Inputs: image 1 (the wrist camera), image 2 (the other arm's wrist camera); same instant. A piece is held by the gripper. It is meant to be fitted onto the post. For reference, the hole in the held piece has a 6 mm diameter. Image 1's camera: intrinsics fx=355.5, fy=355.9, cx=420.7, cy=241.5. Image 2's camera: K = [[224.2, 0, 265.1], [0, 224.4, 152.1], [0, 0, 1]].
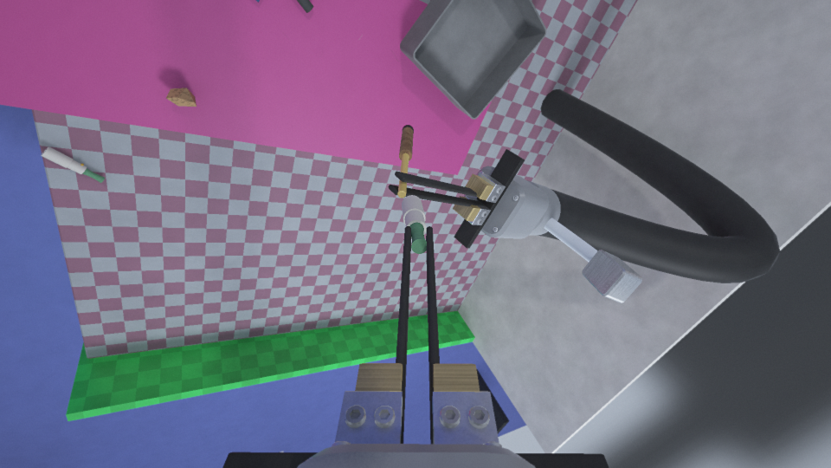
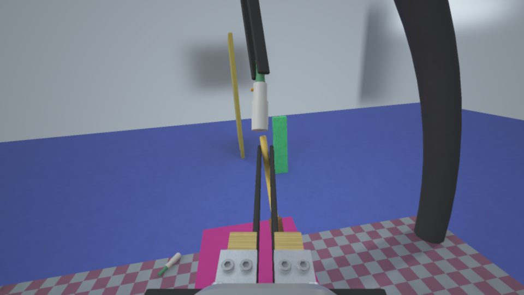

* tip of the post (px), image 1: (401, 194)
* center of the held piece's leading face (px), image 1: (411, 204)
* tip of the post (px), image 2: (262, 136)
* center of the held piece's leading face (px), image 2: (259, 130)
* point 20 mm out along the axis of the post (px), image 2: (259, 113)
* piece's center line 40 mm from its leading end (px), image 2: (260, 82)
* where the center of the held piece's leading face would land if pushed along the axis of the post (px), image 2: (260, 134)
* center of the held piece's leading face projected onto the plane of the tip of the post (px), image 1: (411, 202)
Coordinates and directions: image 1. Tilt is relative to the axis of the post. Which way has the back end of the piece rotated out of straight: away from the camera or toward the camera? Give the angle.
Toward the camera, 8°
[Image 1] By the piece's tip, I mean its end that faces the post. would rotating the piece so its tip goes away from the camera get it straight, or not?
no
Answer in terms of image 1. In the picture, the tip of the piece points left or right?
left
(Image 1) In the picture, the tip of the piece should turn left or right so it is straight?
right
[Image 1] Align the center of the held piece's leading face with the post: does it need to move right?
no
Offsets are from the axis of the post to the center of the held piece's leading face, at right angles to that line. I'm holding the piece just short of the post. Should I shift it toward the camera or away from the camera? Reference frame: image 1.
I should shift it toward the camera.
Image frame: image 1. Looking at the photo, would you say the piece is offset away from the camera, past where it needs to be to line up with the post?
Yes
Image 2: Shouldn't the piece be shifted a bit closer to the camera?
No
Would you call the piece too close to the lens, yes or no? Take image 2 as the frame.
Yes
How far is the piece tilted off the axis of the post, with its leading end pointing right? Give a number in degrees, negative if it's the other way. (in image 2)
-9
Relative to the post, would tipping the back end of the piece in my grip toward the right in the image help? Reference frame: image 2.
No
